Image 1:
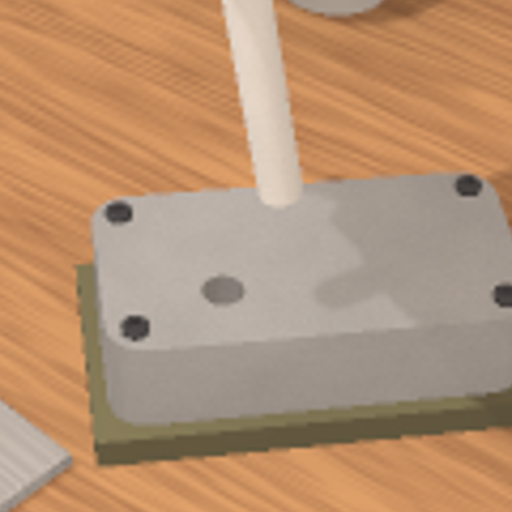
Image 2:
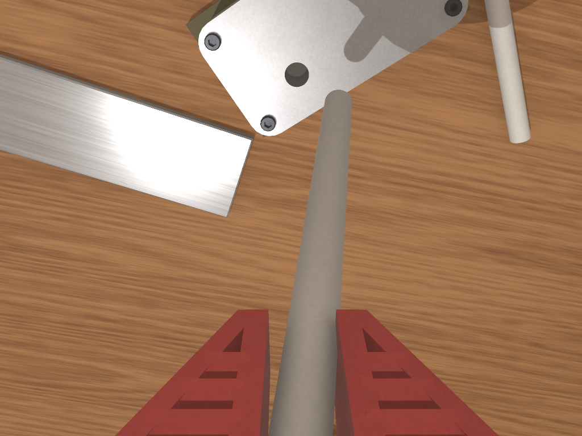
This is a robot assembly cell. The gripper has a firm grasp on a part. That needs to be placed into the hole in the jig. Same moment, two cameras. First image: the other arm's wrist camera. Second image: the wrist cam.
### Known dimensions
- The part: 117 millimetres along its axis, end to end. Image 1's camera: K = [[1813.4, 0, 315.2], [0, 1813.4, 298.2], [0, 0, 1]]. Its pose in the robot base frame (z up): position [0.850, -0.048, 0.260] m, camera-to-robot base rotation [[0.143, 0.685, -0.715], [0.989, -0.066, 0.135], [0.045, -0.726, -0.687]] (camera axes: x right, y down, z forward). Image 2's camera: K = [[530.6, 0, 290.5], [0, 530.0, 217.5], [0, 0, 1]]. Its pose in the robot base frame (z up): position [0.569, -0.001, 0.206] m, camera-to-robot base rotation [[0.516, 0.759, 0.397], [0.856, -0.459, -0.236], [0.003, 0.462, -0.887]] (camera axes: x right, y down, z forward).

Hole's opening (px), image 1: (222, 290)
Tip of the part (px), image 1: (281, 191)
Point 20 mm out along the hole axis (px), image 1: (224, 209)
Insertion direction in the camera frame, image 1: [-0.04, 0.73, 0.69]
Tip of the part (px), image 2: (338, 102)
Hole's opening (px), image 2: (296, 74)
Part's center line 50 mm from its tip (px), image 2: (327, 194)
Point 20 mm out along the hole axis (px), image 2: (297, 89)
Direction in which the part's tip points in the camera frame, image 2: [0.12, -0.56, 0.82]
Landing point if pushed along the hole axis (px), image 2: (331, 79)
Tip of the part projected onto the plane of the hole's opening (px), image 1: (276, 313)
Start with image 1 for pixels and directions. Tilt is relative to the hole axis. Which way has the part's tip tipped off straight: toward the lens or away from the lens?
Away from the lens, by 4°.
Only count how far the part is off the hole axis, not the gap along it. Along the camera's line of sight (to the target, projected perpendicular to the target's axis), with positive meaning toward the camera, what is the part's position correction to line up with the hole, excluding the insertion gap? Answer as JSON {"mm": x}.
{"mm": -5.9}
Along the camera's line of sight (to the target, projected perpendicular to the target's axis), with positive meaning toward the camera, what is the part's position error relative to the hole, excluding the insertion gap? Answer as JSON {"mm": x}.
{"mm": 5.9}
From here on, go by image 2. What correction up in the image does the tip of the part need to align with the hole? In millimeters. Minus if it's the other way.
1.4
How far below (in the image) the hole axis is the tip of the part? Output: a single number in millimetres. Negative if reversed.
1.4
